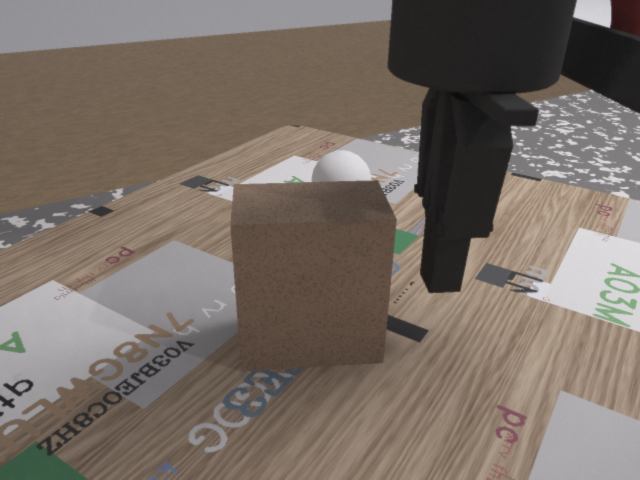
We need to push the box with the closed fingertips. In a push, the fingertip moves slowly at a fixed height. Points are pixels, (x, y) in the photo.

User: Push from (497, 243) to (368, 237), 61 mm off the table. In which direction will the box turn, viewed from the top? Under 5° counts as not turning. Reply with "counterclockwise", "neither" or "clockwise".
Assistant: neither
